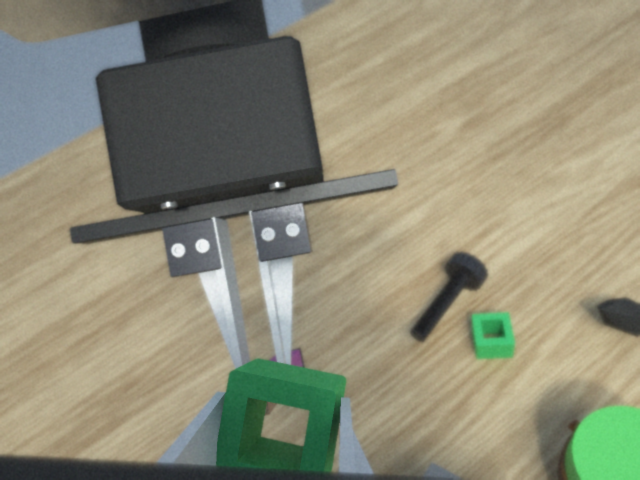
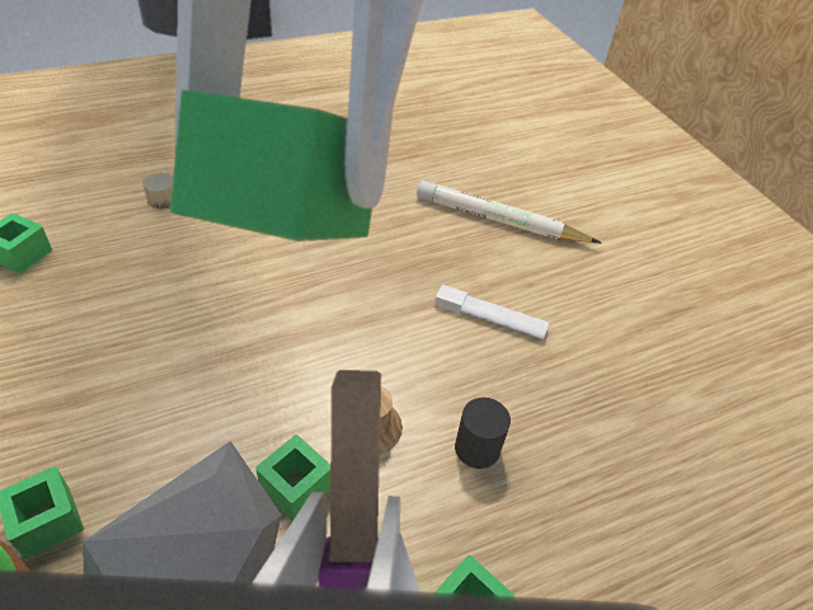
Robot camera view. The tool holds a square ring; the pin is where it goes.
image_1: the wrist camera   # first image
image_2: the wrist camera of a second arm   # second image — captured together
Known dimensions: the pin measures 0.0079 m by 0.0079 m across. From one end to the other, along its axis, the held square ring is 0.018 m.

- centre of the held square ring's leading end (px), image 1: (292, 414)
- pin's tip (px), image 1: (253, 404)
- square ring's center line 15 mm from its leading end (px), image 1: (276, 431)
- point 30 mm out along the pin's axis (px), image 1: (231, 428)
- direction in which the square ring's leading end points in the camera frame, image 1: [0.17, 0.08, 0.98]
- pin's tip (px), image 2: (357, 375)
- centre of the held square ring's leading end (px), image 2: (274, 226)
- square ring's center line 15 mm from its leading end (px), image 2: (286, 131)
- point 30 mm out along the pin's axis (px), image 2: (360, 195)
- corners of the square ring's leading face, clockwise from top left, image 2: (166, 212), (256, 213), (370, 237), (298, 242)
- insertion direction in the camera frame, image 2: [-0.03, 0.98, 0.21]
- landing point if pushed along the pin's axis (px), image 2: (276, 372)
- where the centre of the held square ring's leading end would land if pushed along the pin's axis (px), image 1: (300, 396)
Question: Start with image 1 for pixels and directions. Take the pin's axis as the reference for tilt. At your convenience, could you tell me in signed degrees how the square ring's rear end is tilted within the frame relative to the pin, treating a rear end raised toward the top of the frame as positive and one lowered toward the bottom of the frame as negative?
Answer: -2°
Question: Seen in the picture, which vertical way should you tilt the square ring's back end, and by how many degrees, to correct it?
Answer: Up, 2°
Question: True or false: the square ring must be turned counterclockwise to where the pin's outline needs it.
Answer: True
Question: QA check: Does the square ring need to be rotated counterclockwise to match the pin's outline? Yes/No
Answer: Yes
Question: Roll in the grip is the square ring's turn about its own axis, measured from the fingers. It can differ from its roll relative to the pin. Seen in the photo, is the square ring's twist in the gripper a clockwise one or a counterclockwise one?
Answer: It's a clockwise twist.
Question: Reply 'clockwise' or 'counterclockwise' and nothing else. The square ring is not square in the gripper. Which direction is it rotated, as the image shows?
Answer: clockwise
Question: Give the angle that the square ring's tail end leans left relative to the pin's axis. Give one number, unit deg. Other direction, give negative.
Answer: 7
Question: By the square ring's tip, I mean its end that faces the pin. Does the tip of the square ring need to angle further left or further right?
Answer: Further left
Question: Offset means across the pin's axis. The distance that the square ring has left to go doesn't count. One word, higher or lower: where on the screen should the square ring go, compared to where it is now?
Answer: lower
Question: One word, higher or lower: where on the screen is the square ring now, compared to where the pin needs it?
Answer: higher
